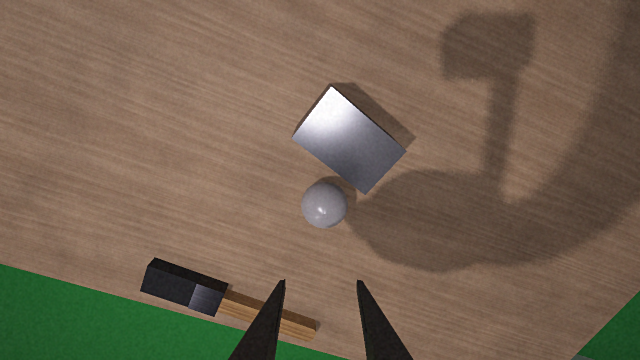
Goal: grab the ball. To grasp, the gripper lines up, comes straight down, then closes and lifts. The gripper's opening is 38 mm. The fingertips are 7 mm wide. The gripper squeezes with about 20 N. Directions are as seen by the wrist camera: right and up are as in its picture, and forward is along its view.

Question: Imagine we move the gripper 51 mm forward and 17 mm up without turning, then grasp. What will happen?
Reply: The fingers miss it, and close on air.

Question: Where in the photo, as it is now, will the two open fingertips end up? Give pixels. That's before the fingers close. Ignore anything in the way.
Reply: (294, 234) and (348, 234)

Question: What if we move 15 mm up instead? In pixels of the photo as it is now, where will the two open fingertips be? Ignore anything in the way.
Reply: (285, 256) and (356, 256)
